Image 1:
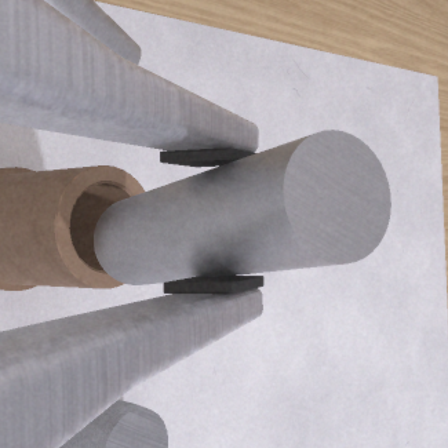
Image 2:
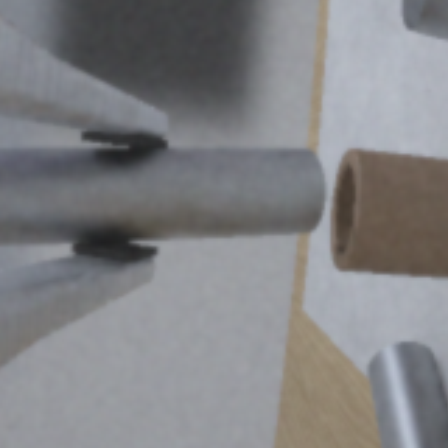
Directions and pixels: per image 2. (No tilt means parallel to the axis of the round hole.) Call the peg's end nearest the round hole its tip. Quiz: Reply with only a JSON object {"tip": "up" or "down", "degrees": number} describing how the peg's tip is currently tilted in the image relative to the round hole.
{"tip": "up", "degrees": 6}
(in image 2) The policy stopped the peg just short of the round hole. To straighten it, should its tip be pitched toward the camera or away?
Its tip should be pitched toward the camera.
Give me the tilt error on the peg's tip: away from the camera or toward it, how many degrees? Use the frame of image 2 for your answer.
Away from the camera, 18°
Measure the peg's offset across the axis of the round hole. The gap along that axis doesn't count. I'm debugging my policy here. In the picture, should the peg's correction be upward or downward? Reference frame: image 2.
Downward
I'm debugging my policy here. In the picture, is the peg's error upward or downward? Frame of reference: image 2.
Upward
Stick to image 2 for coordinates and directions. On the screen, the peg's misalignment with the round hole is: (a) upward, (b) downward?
(a) upward
